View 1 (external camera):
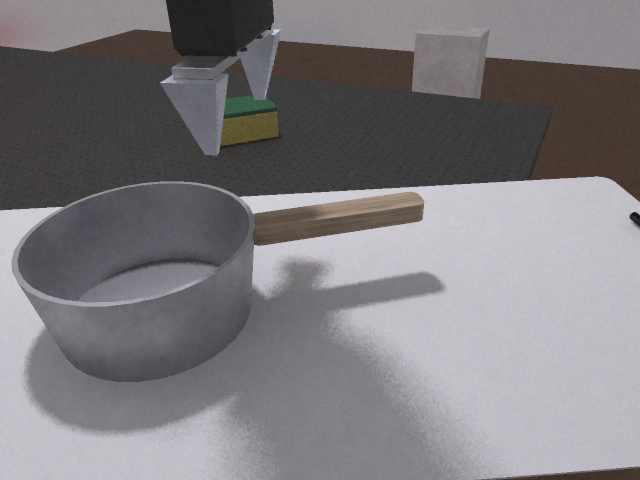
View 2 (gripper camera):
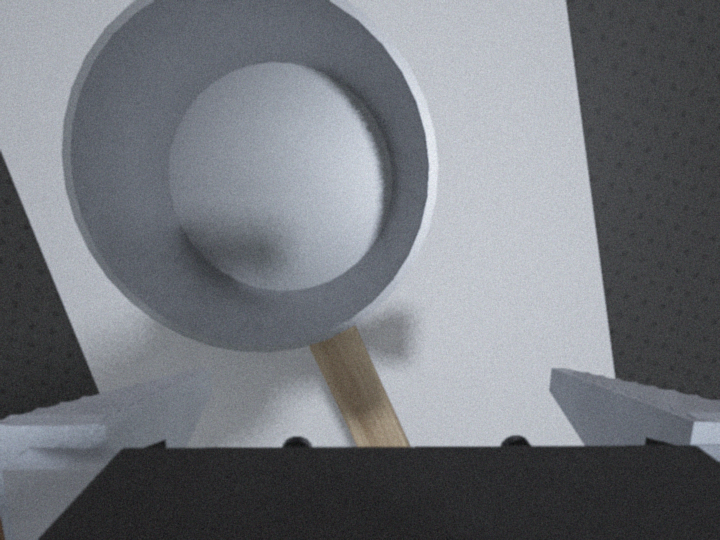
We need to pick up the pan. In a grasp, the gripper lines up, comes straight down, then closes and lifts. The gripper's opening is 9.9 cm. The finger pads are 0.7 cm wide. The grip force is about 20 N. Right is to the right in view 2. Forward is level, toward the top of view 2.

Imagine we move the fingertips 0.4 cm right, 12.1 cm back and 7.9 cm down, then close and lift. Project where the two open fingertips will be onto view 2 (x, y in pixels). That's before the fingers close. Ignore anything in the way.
(286, 516) and (465, 515)

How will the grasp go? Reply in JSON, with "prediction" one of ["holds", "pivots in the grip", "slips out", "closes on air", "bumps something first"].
{"prediction": "pivots in the grip"}
